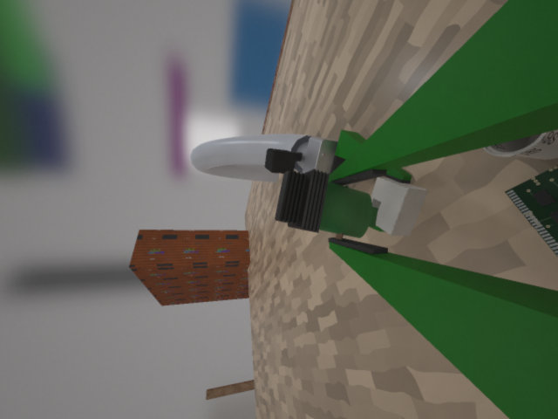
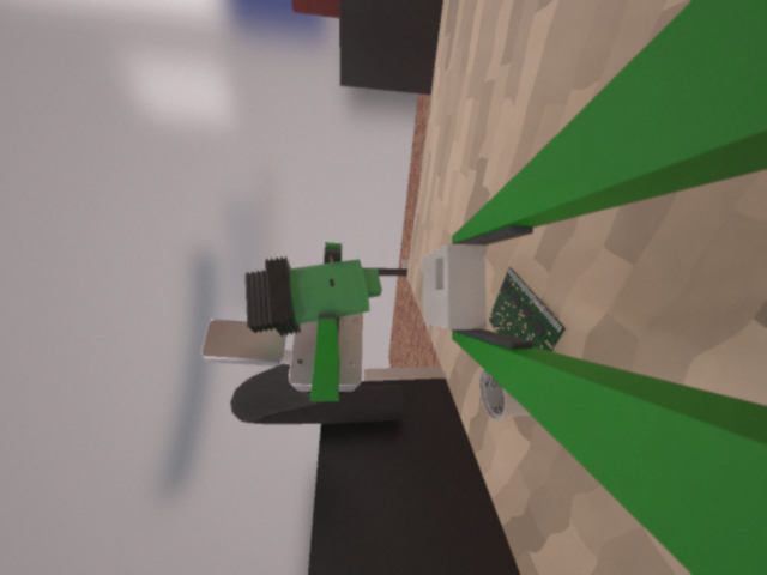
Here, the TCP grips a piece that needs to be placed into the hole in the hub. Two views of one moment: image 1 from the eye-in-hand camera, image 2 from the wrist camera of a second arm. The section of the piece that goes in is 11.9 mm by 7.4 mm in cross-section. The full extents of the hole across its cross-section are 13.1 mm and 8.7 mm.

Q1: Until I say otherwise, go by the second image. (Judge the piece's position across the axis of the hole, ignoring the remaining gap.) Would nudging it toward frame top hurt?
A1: No
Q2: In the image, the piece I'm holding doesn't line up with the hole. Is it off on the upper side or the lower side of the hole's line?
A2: lower
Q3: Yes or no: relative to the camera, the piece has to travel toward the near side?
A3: Yes
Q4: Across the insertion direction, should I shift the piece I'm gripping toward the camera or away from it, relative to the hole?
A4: I should shift it toward the camera.
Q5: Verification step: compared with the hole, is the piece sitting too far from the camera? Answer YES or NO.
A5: YES
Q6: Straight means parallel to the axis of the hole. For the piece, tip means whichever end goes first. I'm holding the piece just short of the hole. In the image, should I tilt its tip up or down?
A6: Down
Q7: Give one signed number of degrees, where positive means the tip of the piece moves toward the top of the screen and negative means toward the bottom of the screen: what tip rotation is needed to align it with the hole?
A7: -9
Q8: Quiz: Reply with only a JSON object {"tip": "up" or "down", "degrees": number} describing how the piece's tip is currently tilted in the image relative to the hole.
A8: {"tip": "up", "degrees": 9}
